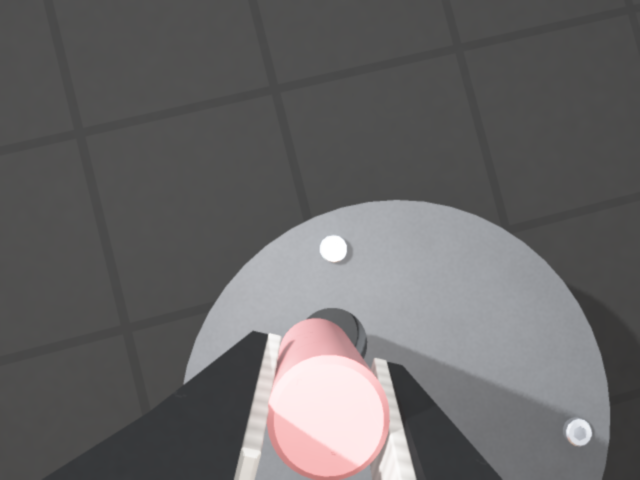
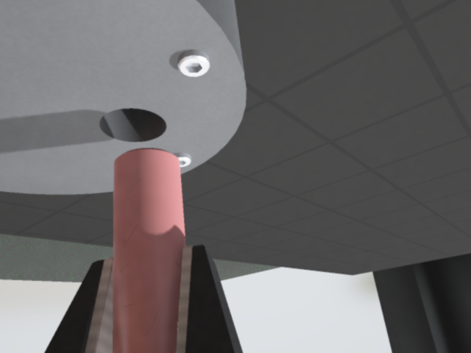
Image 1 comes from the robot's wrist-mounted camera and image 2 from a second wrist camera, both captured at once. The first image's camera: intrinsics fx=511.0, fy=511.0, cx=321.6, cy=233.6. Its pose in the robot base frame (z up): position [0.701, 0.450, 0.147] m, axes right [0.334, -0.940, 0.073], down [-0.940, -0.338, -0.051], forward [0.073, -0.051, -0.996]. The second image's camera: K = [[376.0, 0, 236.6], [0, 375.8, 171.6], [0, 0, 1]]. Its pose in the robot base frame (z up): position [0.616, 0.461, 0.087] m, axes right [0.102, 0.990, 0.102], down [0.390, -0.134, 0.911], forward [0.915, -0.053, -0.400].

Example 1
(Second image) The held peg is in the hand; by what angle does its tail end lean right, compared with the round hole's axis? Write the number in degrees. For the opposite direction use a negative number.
+1.4
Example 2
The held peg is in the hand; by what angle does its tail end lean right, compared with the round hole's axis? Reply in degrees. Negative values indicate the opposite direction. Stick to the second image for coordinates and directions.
+1.4
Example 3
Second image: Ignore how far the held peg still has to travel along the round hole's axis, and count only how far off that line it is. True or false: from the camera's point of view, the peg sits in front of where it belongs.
True
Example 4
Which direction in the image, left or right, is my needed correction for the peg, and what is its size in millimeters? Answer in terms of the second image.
Left, 2.9 mm
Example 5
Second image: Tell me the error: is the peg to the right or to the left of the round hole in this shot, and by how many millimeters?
To the right, 2.9 millimeters
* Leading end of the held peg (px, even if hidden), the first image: (315, 354)
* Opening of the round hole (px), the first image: (332, 343)
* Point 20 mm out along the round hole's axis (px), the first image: (343, 363)
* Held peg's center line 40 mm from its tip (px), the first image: (329, 419)
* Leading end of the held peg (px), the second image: (147, 161)
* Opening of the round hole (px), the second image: (133, 126)
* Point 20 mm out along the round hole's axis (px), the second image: (132, 210)
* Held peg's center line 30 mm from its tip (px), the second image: (152, 310)
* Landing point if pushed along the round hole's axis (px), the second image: (146, 120)
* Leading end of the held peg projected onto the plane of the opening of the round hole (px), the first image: (312, 345)
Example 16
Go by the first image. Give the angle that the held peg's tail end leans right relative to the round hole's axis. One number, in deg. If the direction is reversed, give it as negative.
-1.4
